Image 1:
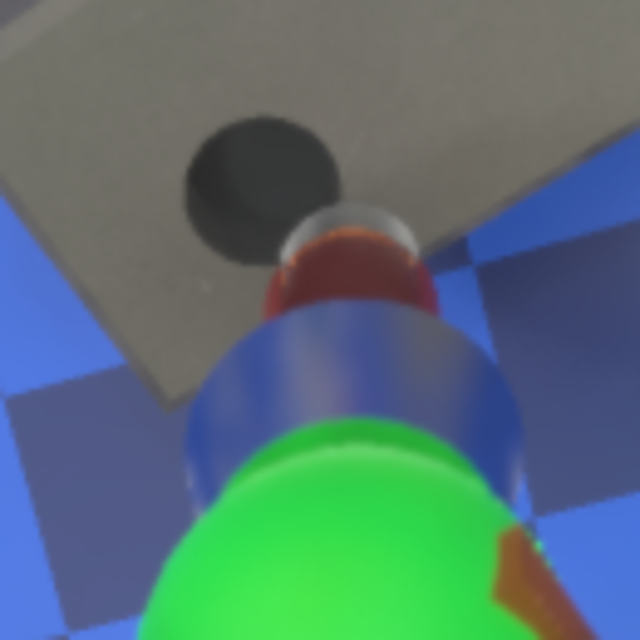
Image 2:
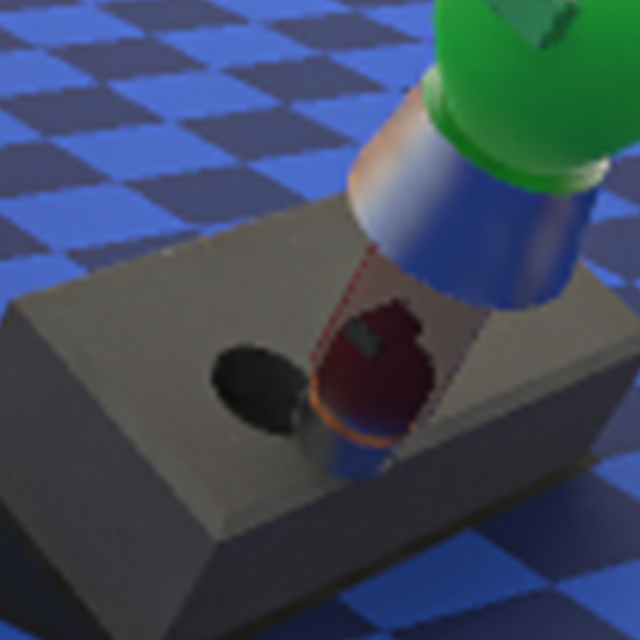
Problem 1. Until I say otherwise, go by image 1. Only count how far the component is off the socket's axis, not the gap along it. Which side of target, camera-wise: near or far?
Far.

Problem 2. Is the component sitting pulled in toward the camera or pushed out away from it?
Pushed out away from the camera, 6 mm.

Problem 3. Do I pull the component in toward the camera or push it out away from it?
Pull it in toward the camera, 6 mm.

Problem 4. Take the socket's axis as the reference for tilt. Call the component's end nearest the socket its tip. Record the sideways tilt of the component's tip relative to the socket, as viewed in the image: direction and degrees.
Right, 2°

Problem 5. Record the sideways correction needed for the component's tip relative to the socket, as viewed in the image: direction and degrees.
Left, 2°

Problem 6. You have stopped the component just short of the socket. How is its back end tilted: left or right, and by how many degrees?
Left, 2°

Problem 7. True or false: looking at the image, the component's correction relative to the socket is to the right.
False

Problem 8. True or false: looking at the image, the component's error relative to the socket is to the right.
True
